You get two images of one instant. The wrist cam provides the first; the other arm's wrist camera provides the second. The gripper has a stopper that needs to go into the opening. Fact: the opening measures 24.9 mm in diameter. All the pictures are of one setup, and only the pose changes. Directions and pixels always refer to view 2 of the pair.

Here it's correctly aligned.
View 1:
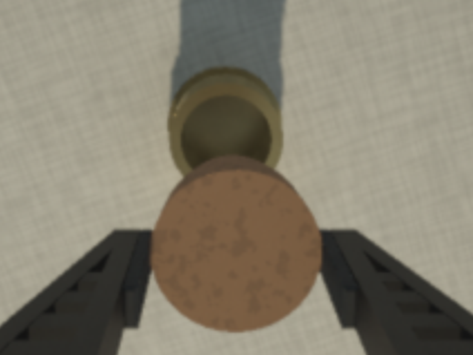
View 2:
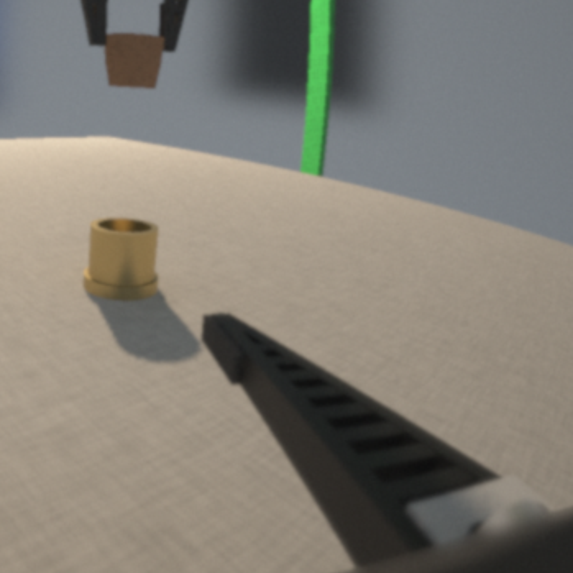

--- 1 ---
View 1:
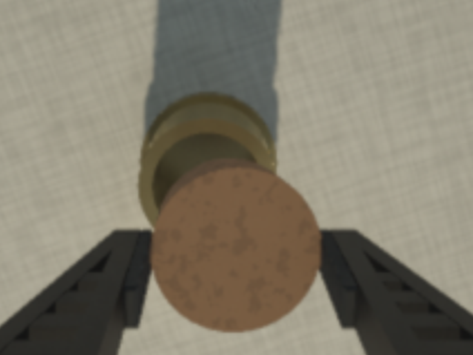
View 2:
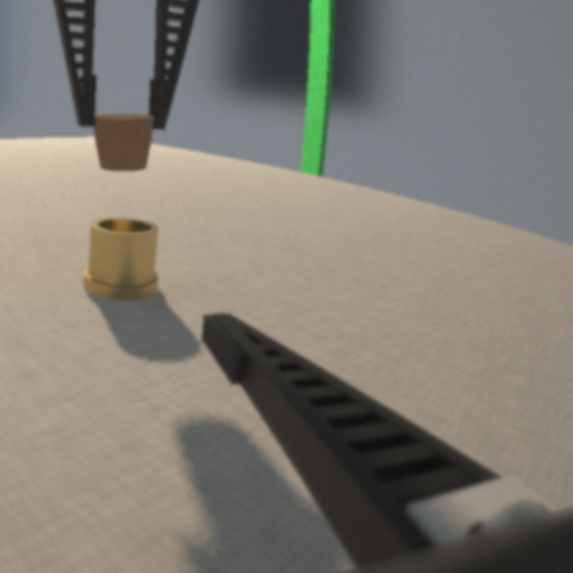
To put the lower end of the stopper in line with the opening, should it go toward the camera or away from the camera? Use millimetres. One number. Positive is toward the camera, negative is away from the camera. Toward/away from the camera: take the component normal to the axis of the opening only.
-4
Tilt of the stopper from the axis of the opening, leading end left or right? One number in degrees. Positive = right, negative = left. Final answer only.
3
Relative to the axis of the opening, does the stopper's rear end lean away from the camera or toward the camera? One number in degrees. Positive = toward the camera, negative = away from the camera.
4

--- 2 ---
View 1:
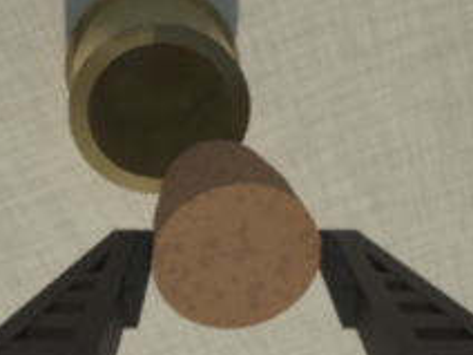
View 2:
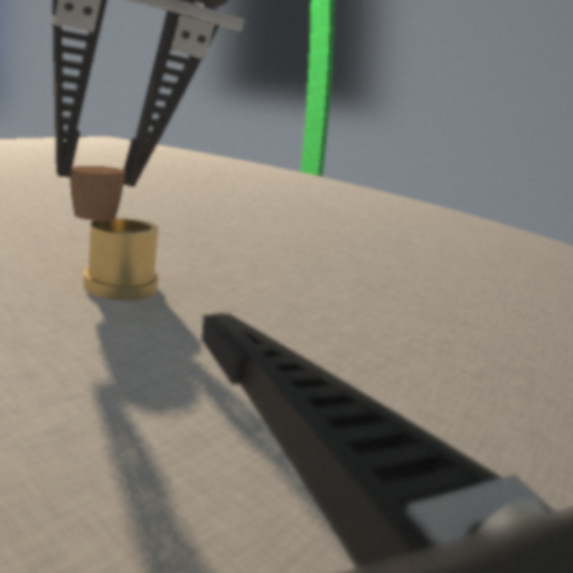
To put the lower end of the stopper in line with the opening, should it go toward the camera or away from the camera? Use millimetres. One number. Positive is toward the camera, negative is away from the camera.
11
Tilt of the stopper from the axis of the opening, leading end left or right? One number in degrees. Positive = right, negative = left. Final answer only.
0
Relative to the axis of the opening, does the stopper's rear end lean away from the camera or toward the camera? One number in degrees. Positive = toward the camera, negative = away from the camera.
0

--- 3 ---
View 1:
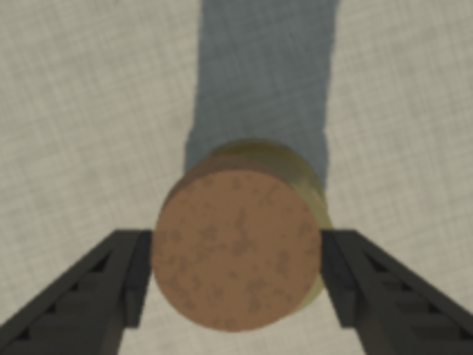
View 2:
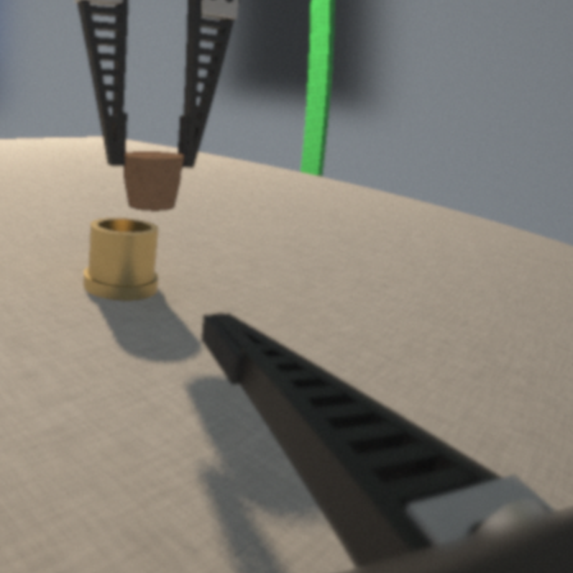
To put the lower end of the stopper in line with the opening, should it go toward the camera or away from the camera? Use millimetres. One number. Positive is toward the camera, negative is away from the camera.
-9
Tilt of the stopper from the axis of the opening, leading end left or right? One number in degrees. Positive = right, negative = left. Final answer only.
3
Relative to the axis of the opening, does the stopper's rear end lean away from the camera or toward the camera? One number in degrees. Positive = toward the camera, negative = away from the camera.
1

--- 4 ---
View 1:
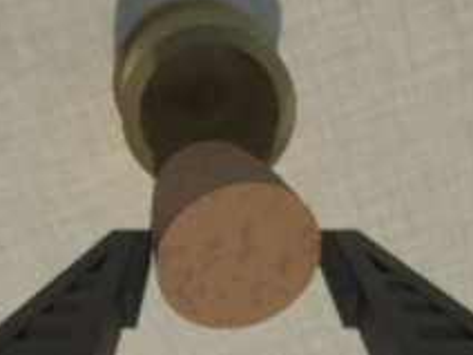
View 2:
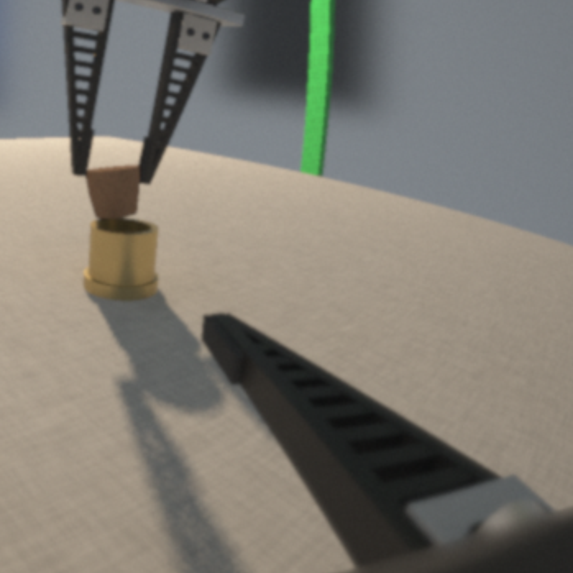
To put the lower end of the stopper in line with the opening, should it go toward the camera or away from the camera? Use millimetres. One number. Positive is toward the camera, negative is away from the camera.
14
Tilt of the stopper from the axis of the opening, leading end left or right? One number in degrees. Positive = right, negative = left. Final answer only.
9
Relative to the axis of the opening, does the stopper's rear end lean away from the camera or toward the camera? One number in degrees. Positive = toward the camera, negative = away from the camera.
-3

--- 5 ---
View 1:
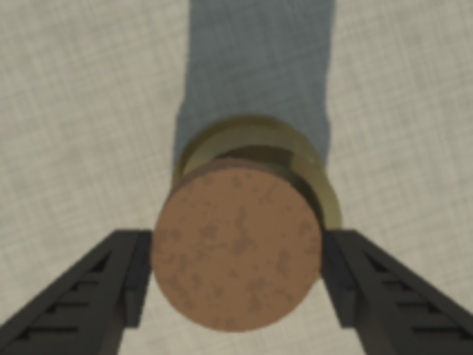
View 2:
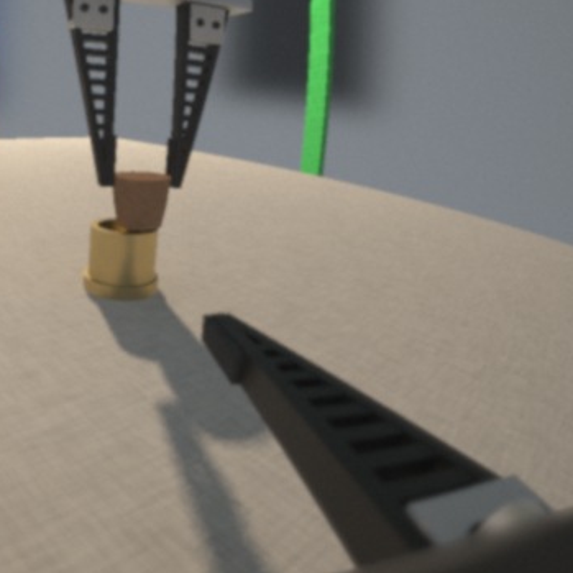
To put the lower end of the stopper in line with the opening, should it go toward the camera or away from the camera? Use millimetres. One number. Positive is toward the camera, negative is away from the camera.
-1
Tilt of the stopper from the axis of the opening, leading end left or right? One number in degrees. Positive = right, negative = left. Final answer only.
1
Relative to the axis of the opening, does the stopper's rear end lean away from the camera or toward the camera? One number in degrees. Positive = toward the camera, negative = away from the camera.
1
